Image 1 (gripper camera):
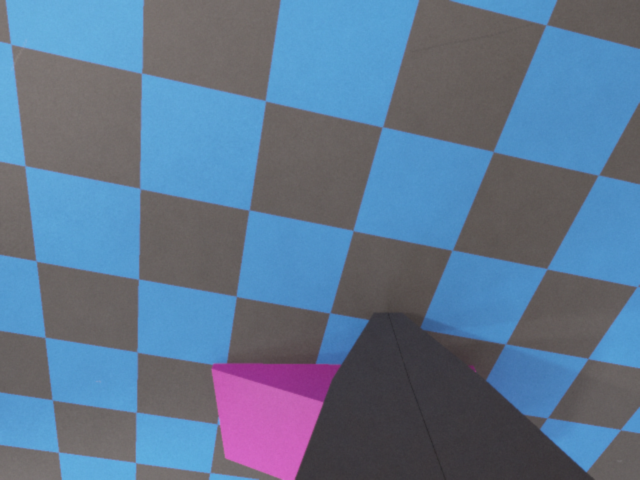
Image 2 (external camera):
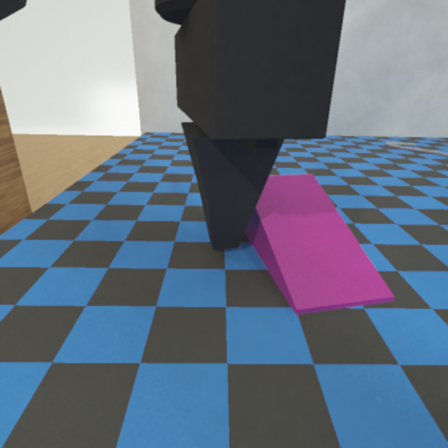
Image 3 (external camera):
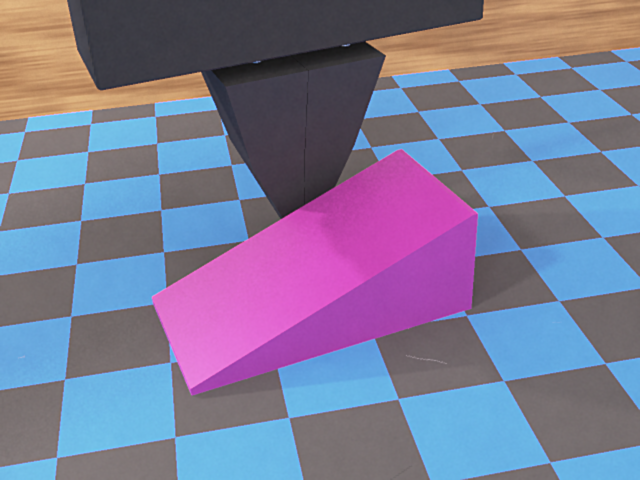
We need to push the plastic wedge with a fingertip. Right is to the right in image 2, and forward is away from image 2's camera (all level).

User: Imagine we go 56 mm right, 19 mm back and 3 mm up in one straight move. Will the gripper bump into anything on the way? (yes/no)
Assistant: yes
